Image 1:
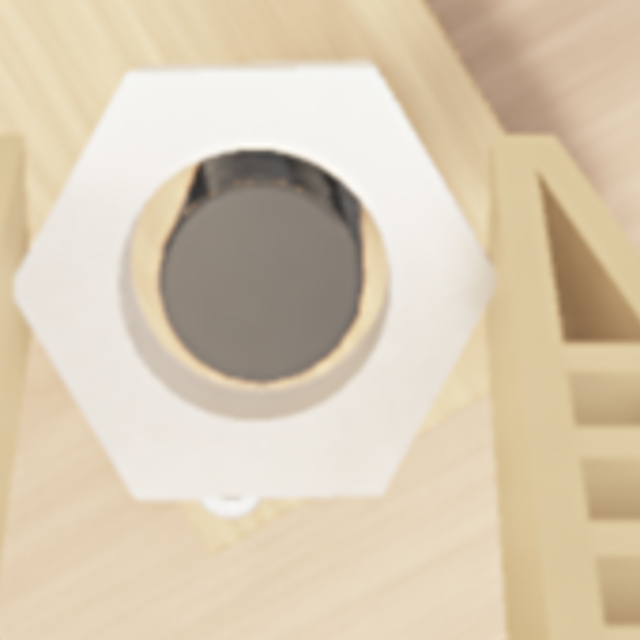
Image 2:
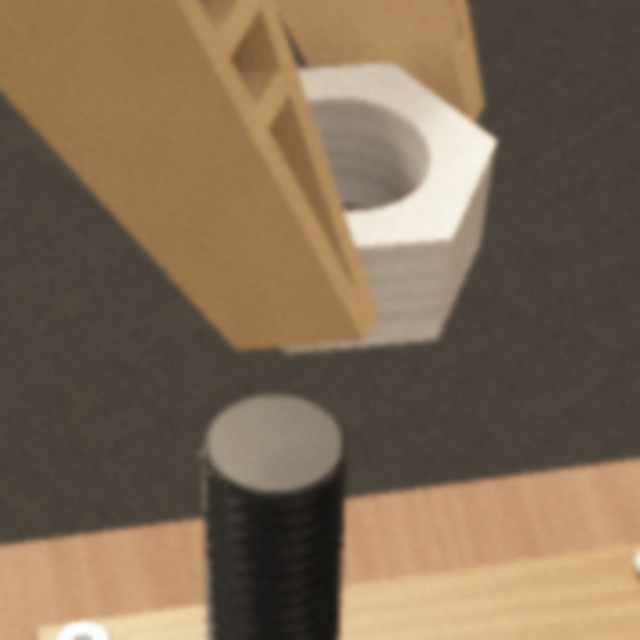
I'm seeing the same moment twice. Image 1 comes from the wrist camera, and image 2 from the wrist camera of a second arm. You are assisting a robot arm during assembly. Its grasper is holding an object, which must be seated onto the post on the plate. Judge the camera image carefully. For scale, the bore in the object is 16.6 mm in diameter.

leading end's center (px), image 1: [260, 260]
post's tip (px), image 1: [260, 284]
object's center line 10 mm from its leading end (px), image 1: [256, 277]
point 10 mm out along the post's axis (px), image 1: [255, 307]
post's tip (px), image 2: [274, 442]
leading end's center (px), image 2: [335, 258]
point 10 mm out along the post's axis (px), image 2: [275, 375]
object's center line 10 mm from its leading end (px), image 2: [343, 182]
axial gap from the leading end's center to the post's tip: 29 mm
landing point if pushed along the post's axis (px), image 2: [329, 463]
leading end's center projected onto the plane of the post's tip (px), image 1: [271, 197]
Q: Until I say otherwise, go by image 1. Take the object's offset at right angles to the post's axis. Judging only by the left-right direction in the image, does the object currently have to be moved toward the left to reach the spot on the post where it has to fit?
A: Yes
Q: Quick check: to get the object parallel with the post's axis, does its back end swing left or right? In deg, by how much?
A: 0°
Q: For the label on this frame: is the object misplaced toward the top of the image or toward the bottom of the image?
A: Top
